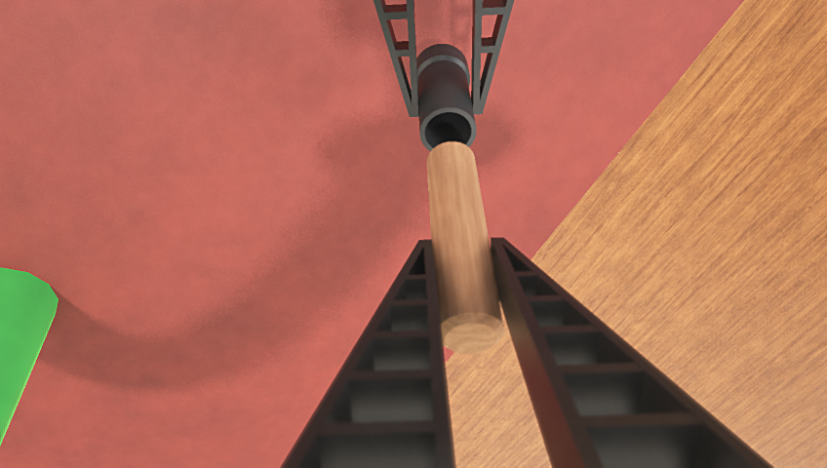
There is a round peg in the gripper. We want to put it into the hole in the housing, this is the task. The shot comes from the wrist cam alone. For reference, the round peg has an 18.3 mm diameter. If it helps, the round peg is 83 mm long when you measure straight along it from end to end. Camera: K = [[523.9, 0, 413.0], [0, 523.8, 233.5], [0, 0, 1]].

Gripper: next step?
It's lined up and straight, so slide it straight in.
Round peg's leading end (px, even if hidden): x=450, y=158
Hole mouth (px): x=448, y=132
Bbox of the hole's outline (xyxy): [424, 112, 471, 152]
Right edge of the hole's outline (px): x=471, y=129
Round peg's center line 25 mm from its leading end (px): x=455, y=201
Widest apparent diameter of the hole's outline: 47 px
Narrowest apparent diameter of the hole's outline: 40 px
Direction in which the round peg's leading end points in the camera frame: [-0.02, -0.69, 0.72]
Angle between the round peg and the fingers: 23 degrees
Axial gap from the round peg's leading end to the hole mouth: 18.1 mm
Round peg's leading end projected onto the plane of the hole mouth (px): x=447, y=132
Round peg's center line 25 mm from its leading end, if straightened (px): x=455, y=201
